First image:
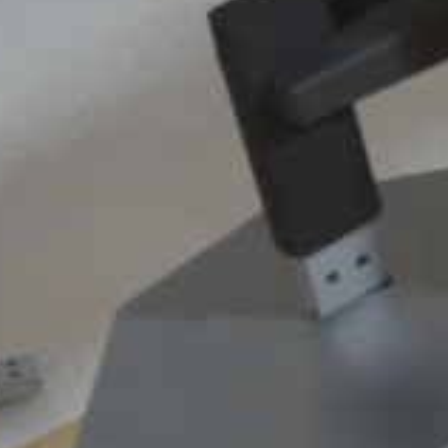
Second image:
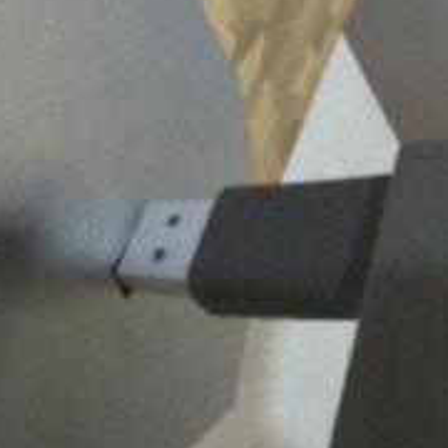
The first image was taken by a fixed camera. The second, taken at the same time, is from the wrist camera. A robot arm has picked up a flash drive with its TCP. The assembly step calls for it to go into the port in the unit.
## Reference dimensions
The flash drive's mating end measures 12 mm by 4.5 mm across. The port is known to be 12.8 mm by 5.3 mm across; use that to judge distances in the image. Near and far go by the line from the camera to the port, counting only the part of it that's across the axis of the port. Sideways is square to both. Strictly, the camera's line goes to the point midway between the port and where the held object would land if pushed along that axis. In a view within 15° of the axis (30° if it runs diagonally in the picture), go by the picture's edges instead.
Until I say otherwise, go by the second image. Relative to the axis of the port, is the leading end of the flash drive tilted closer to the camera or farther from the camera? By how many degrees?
5 degrees farther

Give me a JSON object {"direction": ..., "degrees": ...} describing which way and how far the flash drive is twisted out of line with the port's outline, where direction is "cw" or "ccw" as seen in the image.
{"direction": "ccw", "degrees": 19}

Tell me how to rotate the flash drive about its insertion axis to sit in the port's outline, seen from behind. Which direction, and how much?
Clockwise, 19 degrees
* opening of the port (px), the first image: [348, 291]
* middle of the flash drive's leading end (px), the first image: [347, 293]
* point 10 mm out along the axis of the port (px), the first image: [327, 238]
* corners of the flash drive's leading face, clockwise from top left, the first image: [306, 306], [372, 268], [389, 280], [322, 318]
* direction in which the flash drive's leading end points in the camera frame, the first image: [0.10, 0.77, 0.62]
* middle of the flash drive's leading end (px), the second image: [141, 246]
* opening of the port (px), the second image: [140, 256]
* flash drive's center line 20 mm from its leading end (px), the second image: [276, 249]
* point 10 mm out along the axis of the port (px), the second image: [206, 259]
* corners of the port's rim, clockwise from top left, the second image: [154, 214], [168, 246], [125, 302], [108, 268]
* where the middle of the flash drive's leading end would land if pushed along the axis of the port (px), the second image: [137, 246]
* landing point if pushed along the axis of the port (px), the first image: [349, 296]
